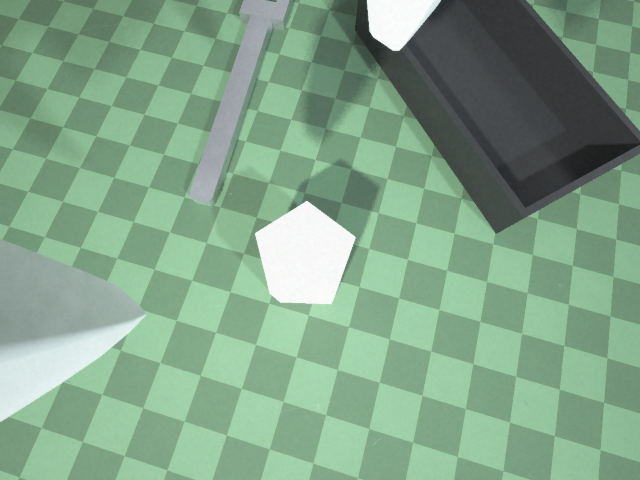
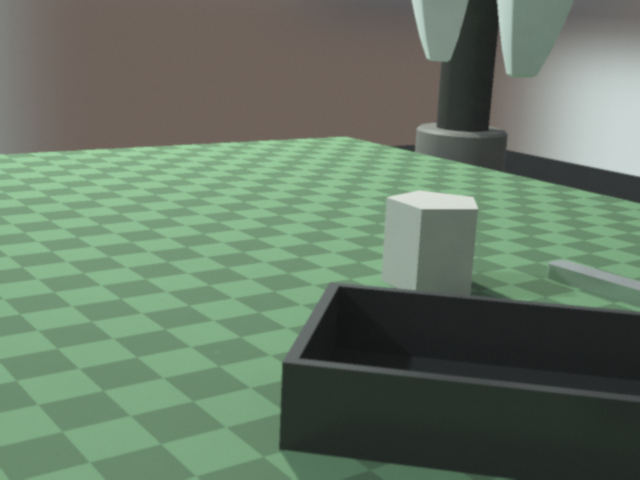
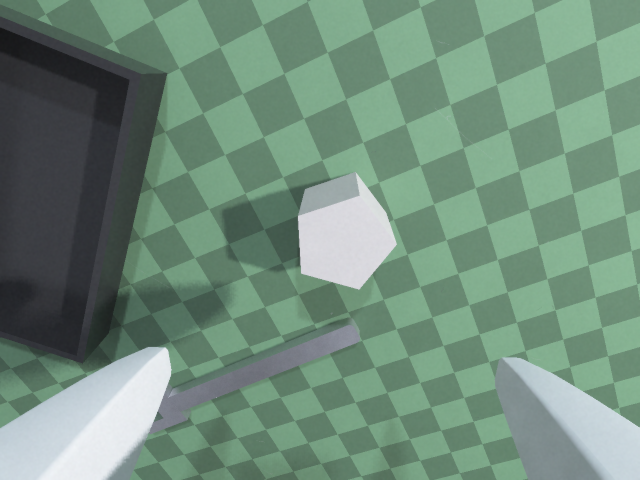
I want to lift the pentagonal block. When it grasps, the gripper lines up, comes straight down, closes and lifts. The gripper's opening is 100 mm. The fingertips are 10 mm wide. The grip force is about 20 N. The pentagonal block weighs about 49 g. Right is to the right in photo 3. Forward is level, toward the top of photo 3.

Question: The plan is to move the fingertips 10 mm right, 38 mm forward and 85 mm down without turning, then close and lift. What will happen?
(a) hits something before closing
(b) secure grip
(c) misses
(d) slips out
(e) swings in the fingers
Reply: d
